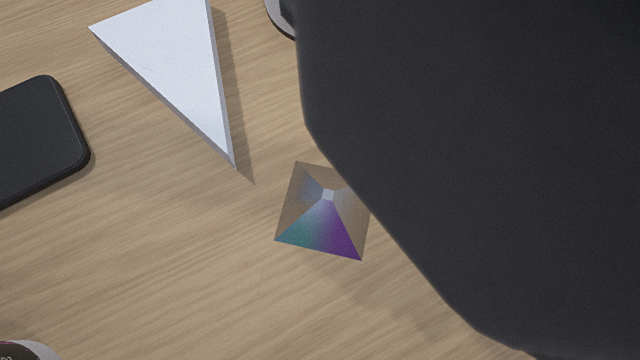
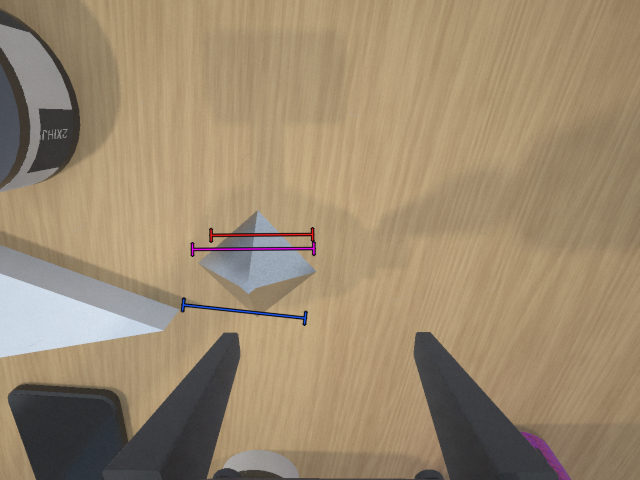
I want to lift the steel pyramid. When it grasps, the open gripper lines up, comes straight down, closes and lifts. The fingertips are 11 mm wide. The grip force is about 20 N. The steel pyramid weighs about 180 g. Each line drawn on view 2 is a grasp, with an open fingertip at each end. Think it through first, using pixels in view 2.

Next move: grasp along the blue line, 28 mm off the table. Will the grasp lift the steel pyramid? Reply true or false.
Open fingertips: (183, 304) and (305, 318)
Way in: clear.
Between the pads: nothing. They close 6 mm short of it.
Answer: false
